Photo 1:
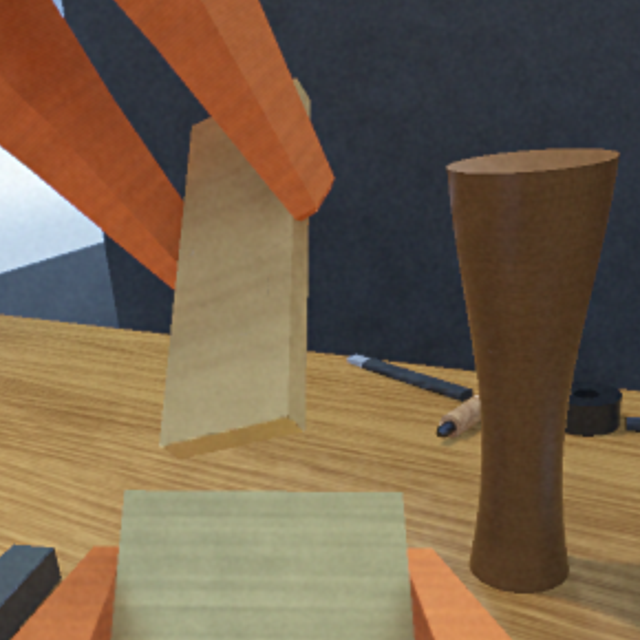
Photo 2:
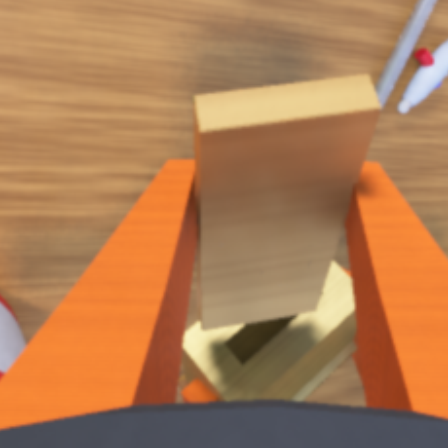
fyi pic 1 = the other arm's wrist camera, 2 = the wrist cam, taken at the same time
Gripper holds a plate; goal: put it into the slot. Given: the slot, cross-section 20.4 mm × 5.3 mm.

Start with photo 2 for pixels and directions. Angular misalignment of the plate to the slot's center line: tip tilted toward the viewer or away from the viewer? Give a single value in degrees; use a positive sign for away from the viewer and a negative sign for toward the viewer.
0
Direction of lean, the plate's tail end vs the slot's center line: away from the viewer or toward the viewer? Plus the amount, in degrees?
0°
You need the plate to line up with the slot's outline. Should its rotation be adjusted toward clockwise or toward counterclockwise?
It should be adjusted toward counterclockwise.
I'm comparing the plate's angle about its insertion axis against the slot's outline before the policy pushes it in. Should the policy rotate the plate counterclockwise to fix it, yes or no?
Yes.
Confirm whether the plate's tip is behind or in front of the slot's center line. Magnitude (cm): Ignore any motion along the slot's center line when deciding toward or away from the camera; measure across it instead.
0.29 cm in front
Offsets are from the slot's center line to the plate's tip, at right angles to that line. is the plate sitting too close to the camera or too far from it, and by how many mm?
too close to the camera, 2.9 mm
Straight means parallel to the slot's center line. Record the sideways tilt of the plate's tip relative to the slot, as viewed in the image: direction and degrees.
Left, 2°
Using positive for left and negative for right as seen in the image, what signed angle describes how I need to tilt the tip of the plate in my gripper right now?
-2°
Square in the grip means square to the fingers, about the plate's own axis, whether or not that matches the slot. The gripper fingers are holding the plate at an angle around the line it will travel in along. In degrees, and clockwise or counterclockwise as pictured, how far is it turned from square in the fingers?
12 degrees, counterclockwise
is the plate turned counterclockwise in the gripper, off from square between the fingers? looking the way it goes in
yes
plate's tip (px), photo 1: [230, 439]
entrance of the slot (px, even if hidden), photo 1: [262, 520]
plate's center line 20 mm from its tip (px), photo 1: [237, 315]
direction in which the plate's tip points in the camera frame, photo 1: [-0.05, 0.89, -0.45]
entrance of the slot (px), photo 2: [274, 317]
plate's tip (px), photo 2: [256, 307]
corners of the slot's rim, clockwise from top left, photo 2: [223, 342], [304, 272], [323, 292], [242, 365]
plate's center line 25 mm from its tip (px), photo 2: [266, 244]
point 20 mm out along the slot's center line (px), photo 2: [278, 274]
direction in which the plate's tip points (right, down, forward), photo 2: [-0.05, 0.63, 0.77]
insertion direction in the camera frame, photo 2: [-0.01, 0.63, 0.78]
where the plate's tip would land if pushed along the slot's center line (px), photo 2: [255, 331]
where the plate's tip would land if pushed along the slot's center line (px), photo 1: [228, 520]
